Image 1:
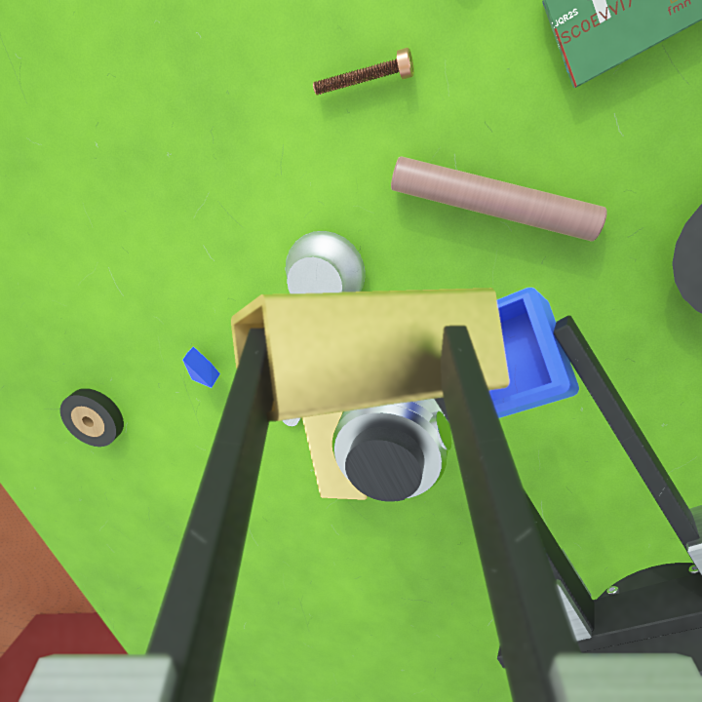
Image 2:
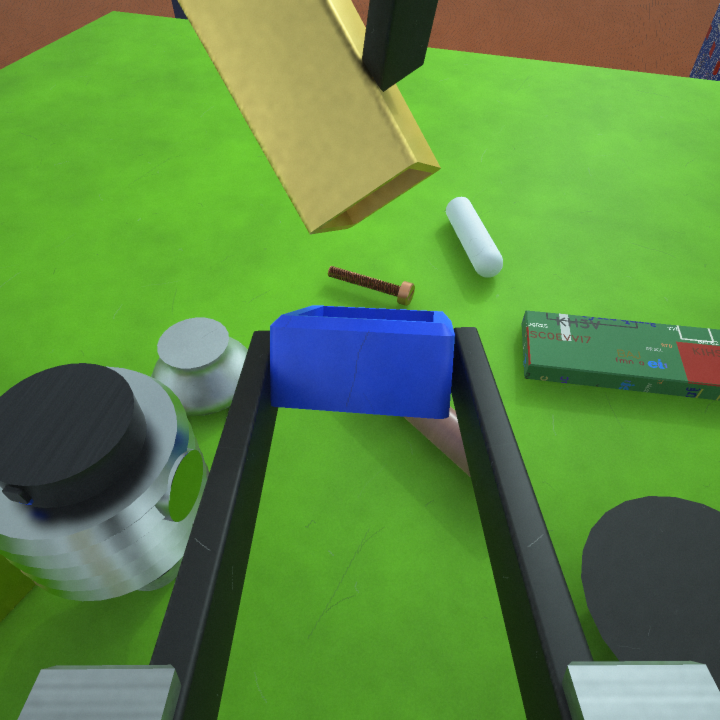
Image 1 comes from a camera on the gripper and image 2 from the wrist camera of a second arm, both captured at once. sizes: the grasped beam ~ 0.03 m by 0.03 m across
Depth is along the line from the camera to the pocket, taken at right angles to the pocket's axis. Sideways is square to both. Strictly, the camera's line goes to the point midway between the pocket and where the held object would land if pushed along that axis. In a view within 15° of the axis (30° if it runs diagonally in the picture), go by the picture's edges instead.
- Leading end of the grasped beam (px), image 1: (469, 344)
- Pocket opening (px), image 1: (494, 354)
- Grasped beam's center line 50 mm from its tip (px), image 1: (326, 357)
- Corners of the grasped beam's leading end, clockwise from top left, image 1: (433, 307), (494, 286), (510, 387), (446, 394)
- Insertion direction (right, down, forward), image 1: [0.53, 0.11, 0.84]
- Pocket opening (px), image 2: (371, 313)
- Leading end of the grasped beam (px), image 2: (378, 199)
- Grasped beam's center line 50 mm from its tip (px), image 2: (275, 13)
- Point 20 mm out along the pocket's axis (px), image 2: (375, 232)
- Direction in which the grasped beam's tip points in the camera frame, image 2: [0.49, 0.87, 0.09]
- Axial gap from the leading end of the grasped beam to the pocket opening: 28.0 mm
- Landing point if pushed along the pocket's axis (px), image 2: (373, 313)
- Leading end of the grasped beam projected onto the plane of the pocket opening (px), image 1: (495, 354)
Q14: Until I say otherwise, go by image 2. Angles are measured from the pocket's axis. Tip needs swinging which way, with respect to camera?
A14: Away from the camera.
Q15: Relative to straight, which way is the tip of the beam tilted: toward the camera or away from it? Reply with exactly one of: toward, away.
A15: toward
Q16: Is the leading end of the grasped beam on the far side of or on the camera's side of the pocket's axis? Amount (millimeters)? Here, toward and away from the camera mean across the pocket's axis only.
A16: Camera's side, 0.3 mm
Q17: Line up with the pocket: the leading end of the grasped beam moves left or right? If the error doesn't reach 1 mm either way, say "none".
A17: none
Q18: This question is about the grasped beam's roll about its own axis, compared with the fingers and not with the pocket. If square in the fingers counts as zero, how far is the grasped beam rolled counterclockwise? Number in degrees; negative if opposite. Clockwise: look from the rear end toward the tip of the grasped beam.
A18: 15
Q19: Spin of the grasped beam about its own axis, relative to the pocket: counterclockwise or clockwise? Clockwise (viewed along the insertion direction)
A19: Clockwise
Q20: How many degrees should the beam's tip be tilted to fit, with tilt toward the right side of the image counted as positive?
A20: -32°
